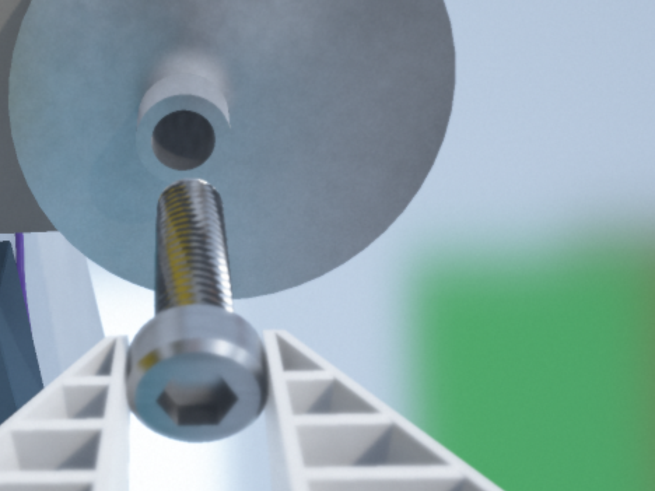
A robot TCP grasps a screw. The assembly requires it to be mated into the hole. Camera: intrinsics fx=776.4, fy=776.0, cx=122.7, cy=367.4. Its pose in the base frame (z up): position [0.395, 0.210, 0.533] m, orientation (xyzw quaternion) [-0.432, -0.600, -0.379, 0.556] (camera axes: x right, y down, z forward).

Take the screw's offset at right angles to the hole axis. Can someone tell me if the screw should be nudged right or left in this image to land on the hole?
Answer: It should be nudged left.
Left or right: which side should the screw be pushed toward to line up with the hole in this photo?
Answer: left
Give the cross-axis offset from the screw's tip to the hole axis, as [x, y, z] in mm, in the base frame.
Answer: [0.1, 0.2, -1.0]
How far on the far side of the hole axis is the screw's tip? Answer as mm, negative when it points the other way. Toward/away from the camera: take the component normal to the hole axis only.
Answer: -0.3
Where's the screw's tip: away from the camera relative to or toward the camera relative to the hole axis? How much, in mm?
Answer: 0.3 mm toward
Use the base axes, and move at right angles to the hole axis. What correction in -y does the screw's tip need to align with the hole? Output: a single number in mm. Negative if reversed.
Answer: -0.2
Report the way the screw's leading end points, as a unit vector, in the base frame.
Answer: [-0.87, 0.49, -0.01]
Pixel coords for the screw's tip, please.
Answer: [189, 206]
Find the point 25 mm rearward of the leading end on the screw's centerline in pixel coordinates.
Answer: [192, 287]
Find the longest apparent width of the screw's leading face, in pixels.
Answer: 65
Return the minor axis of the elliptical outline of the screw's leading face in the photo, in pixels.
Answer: 57
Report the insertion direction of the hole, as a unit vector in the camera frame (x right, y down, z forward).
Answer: [0.05, -0.65, 0.75]
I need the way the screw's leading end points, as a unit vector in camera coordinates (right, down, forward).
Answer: [0.04, -0.65, 0.76]
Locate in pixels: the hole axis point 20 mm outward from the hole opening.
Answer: [183, 187]
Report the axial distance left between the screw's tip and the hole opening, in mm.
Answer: 27.6
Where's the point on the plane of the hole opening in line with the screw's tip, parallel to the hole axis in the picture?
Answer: [188, 139]
